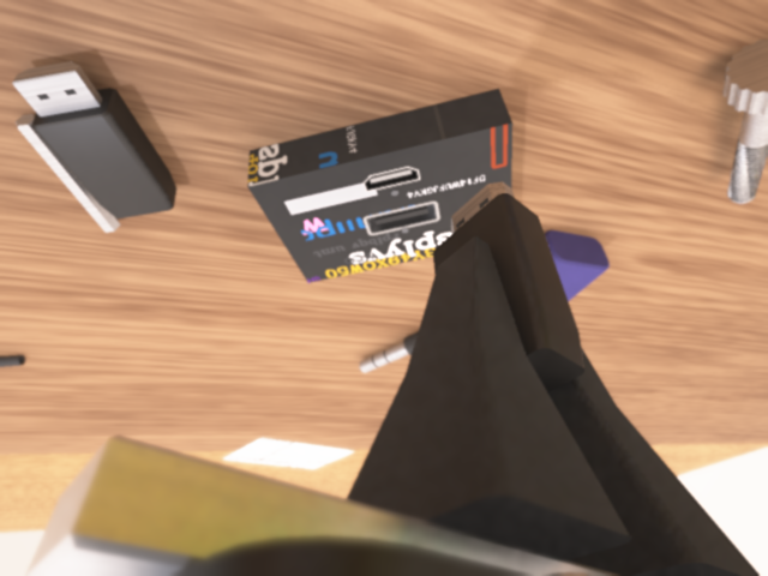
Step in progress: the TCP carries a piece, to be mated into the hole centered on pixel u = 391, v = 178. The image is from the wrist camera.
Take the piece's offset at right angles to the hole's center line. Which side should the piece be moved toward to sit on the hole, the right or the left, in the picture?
left
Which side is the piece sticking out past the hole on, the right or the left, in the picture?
right
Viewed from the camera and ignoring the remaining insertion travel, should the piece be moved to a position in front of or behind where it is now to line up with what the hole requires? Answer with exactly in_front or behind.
behind
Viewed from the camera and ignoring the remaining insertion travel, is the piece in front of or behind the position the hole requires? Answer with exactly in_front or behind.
in_front
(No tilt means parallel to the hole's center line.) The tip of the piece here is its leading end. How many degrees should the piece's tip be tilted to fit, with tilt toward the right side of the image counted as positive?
-4°
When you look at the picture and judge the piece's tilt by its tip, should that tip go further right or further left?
The tip should go further left.
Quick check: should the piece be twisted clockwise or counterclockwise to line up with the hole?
clockwise
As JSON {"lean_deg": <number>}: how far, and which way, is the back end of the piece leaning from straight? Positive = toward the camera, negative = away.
{"lean_deg": 11}
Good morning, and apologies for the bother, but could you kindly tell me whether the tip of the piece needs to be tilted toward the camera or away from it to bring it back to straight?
Toward
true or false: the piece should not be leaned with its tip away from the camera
true
